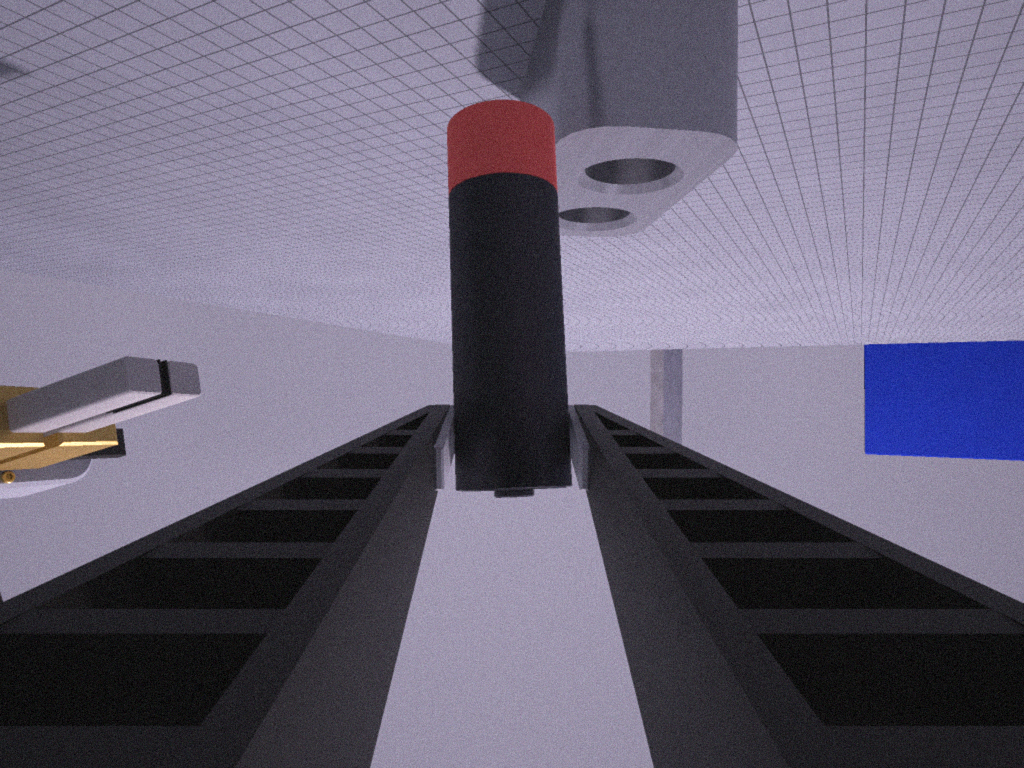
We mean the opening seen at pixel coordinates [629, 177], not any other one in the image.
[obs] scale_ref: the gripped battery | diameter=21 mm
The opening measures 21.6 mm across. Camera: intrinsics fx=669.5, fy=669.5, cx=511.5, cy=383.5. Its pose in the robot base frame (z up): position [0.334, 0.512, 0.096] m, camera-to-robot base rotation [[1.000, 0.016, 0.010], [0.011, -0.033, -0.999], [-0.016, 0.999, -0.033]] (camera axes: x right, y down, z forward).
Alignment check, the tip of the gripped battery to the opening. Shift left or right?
right
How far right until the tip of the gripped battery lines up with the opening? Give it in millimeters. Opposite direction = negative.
28.0
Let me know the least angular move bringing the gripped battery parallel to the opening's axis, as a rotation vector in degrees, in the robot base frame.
[7, -3, 0]
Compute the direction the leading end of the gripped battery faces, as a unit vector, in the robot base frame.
[-0.05, -0.12, -0.99]
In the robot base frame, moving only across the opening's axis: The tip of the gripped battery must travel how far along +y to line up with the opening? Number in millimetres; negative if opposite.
-30.6
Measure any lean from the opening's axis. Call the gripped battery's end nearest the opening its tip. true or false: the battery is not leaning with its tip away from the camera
false
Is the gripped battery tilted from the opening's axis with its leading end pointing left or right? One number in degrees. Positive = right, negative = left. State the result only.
-4
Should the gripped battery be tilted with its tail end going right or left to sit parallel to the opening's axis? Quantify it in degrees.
4 degrees left
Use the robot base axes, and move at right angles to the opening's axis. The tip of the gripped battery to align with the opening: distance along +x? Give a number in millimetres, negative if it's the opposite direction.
31.0
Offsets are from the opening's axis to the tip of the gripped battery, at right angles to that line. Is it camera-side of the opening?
Yes.
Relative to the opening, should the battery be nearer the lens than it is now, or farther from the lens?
Farther
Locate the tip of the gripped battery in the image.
(500, 128)
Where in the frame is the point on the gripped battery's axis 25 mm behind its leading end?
(505, 250)
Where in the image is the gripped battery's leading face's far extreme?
(505, 154)
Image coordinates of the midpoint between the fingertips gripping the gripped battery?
(512, 421)
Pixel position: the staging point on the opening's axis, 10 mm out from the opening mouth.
(629, 218)
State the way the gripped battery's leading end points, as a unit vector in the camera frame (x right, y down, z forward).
[-0.04, -0.99, 0.15]
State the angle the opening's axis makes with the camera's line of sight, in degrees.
71
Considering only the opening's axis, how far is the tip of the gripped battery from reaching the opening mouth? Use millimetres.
1.4 mm
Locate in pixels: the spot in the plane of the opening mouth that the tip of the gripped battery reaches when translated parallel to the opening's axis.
(500, 121)
